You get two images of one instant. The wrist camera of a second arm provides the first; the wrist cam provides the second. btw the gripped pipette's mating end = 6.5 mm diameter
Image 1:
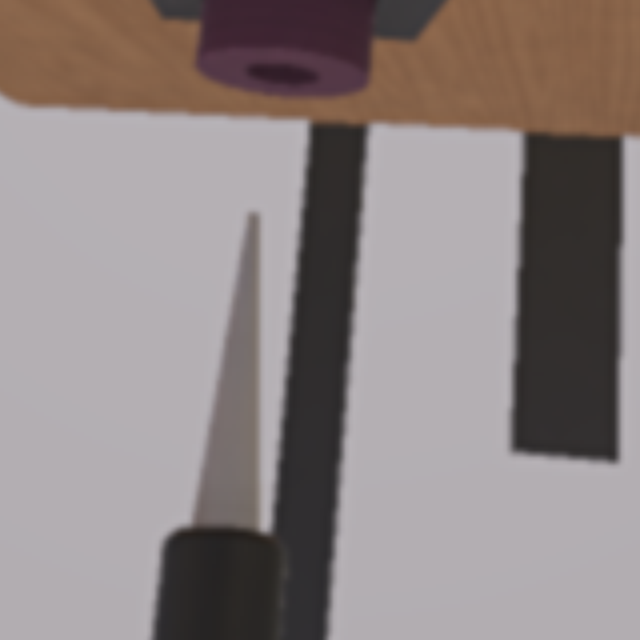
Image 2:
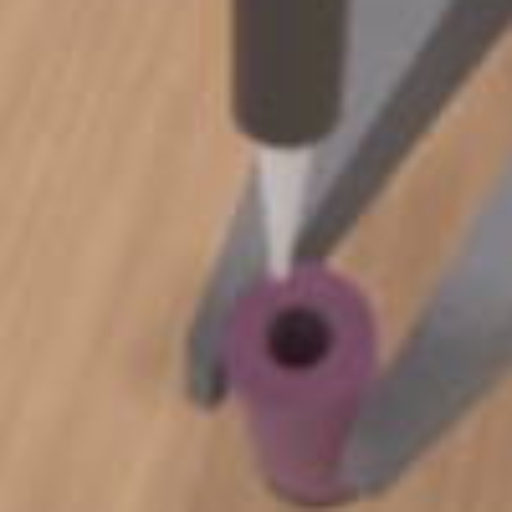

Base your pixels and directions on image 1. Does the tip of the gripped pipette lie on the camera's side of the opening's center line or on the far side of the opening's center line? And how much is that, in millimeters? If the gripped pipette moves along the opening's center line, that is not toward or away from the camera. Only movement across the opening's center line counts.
0.6 mm to the camera's side
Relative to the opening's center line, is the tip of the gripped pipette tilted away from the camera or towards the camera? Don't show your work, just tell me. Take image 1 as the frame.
away
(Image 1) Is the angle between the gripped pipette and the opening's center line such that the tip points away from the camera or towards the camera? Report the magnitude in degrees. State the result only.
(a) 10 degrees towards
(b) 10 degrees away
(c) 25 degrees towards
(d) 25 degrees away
b
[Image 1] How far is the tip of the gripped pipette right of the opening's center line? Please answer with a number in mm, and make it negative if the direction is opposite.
-1.4
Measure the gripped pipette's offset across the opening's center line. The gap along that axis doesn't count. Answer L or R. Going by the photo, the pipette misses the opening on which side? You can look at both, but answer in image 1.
L
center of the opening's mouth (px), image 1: x=282, y=74
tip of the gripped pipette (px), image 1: x=253, y=214
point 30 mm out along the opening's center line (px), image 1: x=251, y=367
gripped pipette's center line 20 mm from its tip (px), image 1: x=235, y=416
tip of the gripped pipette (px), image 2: x=279, y=275
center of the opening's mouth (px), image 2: x=298, y=337
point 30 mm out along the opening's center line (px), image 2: x=275, y=228
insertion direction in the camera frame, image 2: [0.06, 0.60, 0.80]
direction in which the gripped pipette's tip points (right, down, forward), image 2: [-0.05, 0.71, 0.70]
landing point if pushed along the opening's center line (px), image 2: x=291, y=327
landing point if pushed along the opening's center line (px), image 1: x=269, y=71
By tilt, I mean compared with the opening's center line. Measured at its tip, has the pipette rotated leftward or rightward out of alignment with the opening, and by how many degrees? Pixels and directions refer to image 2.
Leftward, 8°
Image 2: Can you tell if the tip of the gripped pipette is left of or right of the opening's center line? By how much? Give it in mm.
0.6 mm left
